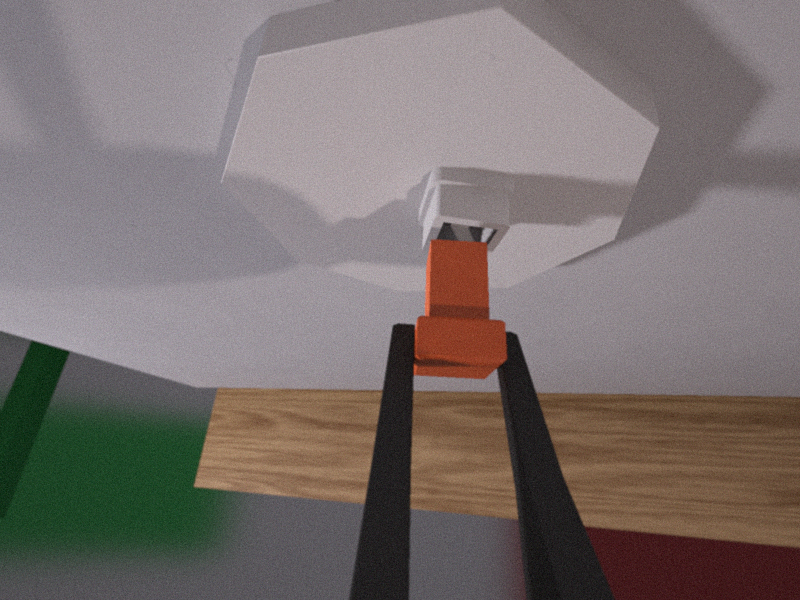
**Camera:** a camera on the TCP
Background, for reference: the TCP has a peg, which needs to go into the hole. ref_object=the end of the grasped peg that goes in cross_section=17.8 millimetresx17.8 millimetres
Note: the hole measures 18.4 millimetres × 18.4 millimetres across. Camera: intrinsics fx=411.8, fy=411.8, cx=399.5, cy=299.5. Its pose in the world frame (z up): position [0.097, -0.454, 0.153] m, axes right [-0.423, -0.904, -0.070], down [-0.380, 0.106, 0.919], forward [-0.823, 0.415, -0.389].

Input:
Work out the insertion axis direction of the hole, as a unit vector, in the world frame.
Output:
[0.00, 0.00, -1.00]

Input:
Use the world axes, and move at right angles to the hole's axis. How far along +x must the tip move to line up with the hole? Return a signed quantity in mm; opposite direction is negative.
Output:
-3

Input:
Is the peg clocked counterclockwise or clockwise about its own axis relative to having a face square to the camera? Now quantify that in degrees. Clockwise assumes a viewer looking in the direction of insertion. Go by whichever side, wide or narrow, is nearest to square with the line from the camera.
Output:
clockwise, 8 degrees

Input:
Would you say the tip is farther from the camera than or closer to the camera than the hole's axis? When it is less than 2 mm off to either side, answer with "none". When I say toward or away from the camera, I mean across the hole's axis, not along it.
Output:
closer

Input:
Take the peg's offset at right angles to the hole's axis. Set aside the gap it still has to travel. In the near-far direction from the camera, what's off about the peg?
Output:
It's too near the camera.

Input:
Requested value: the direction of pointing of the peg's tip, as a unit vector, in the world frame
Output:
[0.02, 0.01, -1.00]

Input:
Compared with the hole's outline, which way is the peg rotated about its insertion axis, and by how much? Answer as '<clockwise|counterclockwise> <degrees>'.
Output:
counterclockwise 7

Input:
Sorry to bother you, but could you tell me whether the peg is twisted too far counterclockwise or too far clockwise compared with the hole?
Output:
Counterclockwise
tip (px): (454, 253)
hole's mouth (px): (463, 240)
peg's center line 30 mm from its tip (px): (454, 339)
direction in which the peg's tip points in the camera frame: [0.05, -0.93, 0.37]
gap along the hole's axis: 7 mm
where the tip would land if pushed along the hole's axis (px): (455, 236)
